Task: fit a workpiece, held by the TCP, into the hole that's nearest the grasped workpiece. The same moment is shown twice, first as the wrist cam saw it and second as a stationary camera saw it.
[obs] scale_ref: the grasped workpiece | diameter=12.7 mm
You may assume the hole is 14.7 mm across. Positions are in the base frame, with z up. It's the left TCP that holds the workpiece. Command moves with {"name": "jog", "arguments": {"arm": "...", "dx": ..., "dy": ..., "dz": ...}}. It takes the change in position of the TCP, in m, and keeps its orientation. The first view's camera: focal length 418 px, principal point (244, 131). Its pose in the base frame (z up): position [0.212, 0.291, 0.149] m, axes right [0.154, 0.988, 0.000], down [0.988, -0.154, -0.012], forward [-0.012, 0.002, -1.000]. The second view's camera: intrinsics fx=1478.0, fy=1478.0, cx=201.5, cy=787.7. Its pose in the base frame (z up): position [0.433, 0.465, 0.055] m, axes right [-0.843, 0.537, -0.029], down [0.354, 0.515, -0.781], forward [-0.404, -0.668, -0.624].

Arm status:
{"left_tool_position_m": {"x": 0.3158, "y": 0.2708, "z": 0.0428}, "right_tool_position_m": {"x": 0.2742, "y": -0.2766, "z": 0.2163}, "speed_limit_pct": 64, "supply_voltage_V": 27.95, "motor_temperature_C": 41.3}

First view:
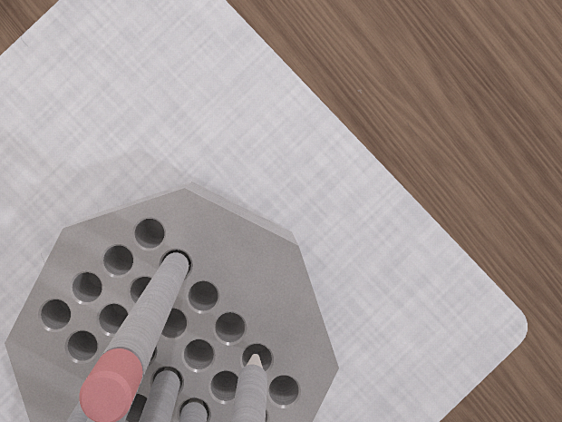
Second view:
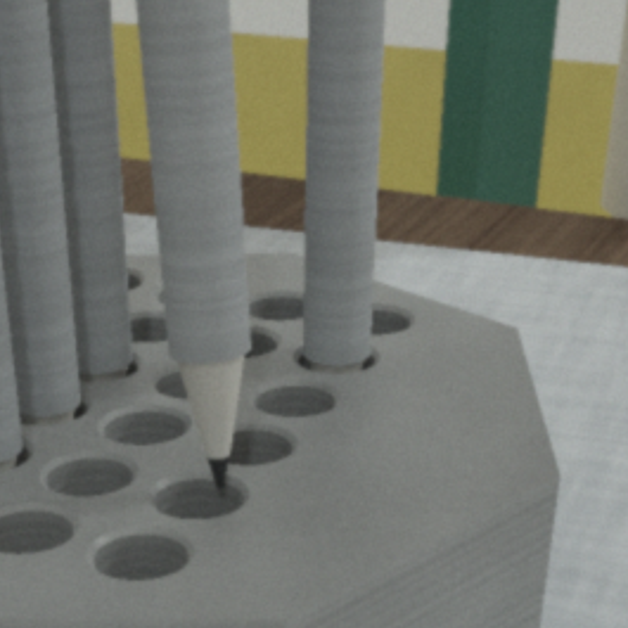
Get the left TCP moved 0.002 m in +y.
{"name": "jog", "arguments": {"arm": "left", "dx": 0.0000, "dy": 0.0020, "dz": 0.0000}}
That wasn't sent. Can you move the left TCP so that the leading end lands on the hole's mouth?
{"name": "jog", "arguments": {"arm": "left", "dx": 0.0041, "dy": -0.0003, "dz": -0.0002}}
